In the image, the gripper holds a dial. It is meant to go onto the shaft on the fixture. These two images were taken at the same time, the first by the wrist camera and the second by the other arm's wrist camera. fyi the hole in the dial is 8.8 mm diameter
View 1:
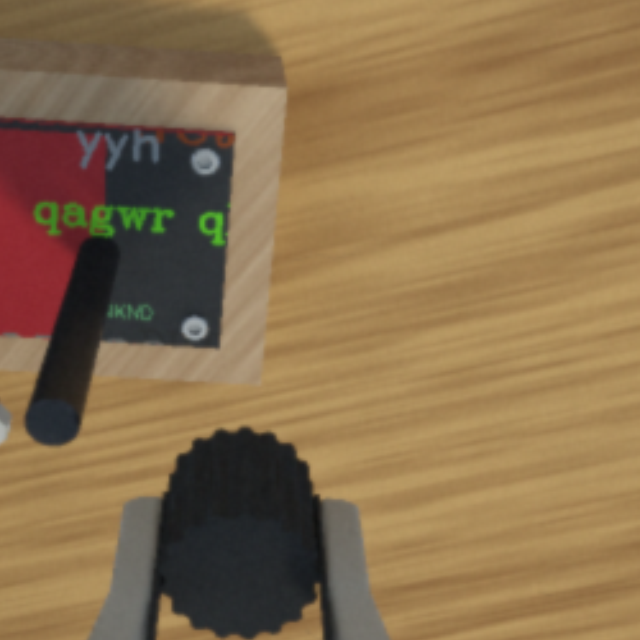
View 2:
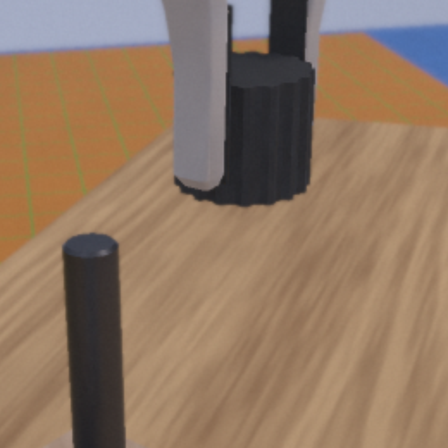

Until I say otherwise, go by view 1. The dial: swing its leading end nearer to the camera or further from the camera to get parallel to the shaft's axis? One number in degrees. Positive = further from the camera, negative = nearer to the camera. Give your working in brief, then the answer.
If it were straight, the dial would be seen about 38° from end-on
It's seen about 39° from end-on
Its rear end leans 39 - 38 = 1° further from the camera, so its leading end points nearer to the camera
Final answer: +1
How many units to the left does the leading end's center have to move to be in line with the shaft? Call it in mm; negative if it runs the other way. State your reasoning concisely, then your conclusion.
Leading end at [240, 486], shaft at [51, 425]
Gap along the axis ≈ 2.6 mm
Pushed straight on, it lands at [240, 475]
Its miss has a component of 193.6 px to the right
Scale that way ≈ 6.69 px/mm
Offset = 193.6 / 6.69 = 28.9 mm
Final answer: +28.9
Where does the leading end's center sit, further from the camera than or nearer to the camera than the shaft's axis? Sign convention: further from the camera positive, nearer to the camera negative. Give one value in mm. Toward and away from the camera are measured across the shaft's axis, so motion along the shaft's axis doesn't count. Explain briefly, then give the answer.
View 1: leading end at [240, 486], shaft at [51, 425]
View 2: leading end at [241, 181], shaft at [90, 242]
Let g be the gap along the axis, d the offset away from view 1's camera, and s the offset to the right in view 1
s ≈ 28.9 mm
In view 1 it looks 2.0 mm out along the axis: 0.58 g + 0.8 d - 0.13 s = 2.0
In view 2 it looks 8.6 mm out along the axis: 0.92 g - 0.28 d + 0.26 s = 8.6
Solving: g = 2.8 mm, d = 5.2 mm
Final answer: +5.2
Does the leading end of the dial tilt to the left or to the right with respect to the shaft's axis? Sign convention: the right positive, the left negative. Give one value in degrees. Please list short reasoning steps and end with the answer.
Leading end at [240, 486]
10 mm back along its center line: [240, 533]
If it were straight, that would be at [241, 532]
The difference has a component of 0.9 px to the left
At about 7.13 px/mm, that's 0.9 / 7.13 = 0.1 mm
Its rear end leans asin(0.1 / 10) = 1° that way, so its leading end points to the right
Final answer: +1
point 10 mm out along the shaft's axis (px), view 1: [39, 467]
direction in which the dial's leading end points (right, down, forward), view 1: [0.02, -0.38, 0.92]
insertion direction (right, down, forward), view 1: [0.00, -0.36, 0.93]
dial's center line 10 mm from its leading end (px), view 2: [242, 122]
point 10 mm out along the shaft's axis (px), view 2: [87, 178]
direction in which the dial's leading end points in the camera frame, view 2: [0.04, 0.92, 0.39]
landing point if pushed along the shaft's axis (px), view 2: [241, 197]
